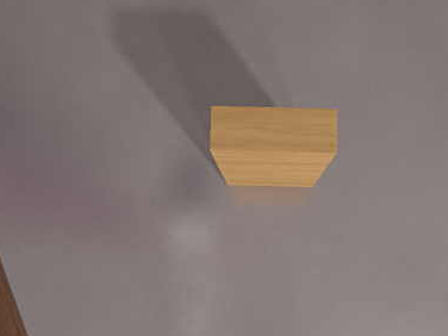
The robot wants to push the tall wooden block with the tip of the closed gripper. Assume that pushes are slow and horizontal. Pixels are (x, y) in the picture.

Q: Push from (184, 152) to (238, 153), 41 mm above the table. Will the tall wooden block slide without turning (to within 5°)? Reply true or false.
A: true
